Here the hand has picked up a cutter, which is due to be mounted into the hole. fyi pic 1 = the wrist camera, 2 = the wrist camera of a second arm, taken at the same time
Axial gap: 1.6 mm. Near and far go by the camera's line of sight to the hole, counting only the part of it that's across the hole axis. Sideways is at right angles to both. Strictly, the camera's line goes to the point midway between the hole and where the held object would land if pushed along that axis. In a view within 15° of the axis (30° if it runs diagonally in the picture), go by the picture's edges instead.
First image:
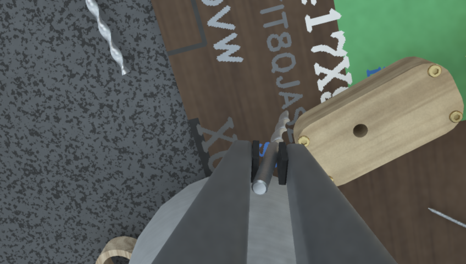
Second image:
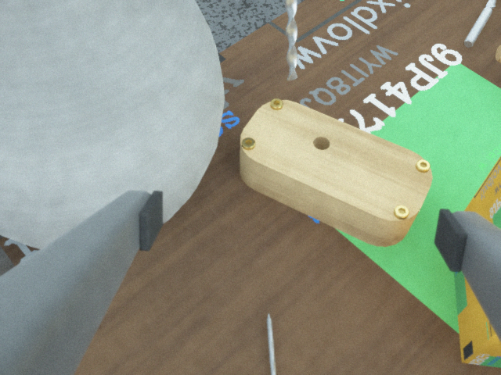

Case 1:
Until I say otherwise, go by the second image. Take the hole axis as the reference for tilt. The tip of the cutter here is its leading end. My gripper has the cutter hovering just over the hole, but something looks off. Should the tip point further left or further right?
Further left.
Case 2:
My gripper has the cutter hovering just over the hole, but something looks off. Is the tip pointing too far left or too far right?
Too far right.
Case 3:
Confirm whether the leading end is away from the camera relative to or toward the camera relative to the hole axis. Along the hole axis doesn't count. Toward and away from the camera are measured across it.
Away
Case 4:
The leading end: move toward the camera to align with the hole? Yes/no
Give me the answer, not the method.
Yes
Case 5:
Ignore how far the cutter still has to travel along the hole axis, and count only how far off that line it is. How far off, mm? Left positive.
15.8 mm
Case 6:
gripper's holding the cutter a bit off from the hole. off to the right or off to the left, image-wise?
to the left
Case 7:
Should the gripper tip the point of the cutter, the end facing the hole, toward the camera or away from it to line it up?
Away from it
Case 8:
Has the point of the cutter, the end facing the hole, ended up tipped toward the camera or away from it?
Toward the camera
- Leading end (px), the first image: (285, 115)
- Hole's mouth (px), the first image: (360, 130)
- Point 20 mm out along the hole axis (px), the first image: (372, 147)
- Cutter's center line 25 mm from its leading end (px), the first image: (278, 135)
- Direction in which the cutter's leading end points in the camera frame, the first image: [0.23, -0.34, 0.91]
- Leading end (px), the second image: (292, 78)
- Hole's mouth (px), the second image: (321, 143)
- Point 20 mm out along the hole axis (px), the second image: (329, 108)
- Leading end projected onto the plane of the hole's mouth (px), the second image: (291, 81)
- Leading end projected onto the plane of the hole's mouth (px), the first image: (285, 114)
